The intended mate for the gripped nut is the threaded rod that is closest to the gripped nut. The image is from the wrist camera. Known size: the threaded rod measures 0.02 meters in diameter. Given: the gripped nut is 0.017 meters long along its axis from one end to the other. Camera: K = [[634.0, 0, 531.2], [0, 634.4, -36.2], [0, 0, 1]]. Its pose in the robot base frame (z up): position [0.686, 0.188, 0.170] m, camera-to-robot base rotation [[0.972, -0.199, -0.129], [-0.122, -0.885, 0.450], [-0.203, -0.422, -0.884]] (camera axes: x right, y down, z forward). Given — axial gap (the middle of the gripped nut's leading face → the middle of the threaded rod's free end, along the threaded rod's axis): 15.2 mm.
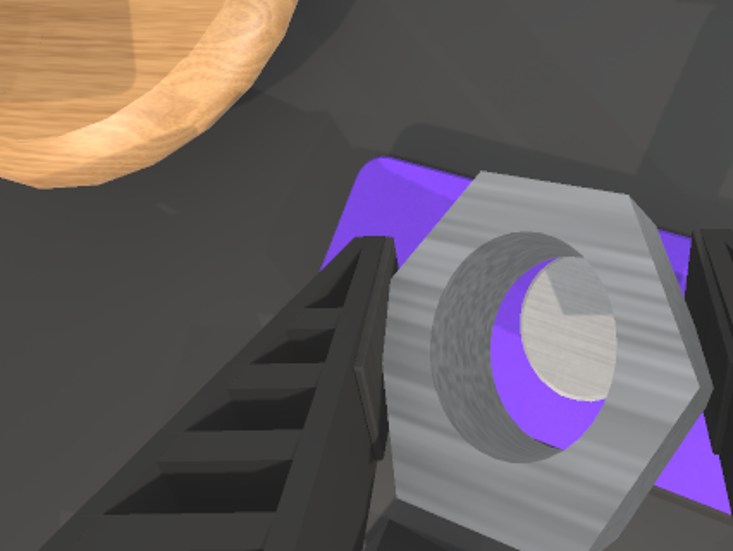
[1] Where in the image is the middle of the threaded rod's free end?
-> (582, 322)
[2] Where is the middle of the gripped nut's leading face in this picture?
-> (566, 346)
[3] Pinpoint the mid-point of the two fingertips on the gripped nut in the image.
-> (543, 278)
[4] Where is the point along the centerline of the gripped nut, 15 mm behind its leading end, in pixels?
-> (525, 338)
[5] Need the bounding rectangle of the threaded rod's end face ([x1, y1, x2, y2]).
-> [523, 256, 644, 396]
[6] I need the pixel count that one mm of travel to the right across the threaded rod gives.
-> 6.7
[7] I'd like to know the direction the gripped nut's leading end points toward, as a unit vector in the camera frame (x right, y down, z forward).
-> [0.34, 0.53, 0.78]
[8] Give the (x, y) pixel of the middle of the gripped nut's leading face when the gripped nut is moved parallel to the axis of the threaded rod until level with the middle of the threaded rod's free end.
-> (580, 344)
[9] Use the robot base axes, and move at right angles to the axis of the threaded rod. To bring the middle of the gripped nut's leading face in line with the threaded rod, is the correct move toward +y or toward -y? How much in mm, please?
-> +y, 2.7 mm
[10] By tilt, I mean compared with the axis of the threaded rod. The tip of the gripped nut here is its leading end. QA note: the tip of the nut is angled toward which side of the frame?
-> Right
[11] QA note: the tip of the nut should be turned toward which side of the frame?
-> Left
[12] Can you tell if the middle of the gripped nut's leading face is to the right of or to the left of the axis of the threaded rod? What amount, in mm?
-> left, 0.4 mm
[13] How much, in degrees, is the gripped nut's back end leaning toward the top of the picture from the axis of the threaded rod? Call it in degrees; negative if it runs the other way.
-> 4
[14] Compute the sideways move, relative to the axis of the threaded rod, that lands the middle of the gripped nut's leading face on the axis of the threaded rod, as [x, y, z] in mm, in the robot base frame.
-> [0.7, 2.7, -0.2]
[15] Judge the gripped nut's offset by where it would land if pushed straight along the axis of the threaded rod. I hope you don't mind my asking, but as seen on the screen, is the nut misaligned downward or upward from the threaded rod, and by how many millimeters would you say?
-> Downward, 2.7 mm
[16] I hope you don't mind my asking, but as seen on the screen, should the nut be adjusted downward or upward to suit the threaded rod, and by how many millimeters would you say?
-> Upward, 2.7 mm
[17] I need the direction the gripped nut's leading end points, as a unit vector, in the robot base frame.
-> [0.12, -0.15, -0.98]
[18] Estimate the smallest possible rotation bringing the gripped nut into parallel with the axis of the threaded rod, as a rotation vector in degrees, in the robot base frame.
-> [5, 9, -1]
